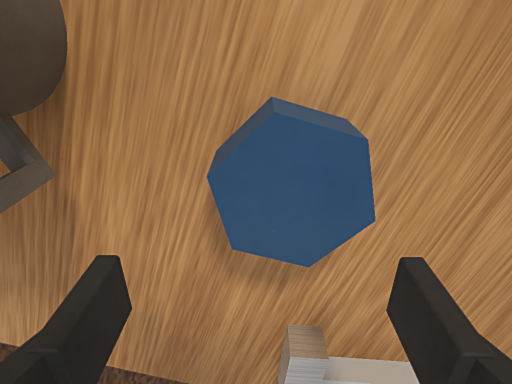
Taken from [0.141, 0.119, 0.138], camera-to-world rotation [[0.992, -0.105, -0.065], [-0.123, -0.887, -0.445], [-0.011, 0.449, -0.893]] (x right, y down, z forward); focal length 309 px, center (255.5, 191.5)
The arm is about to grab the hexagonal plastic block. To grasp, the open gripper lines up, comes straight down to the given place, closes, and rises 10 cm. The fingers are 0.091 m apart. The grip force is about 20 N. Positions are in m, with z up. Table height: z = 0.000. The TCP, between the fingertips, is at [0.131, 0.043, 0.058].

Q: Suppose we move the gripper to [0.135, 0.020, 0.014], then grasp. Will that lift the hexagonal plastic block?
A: No
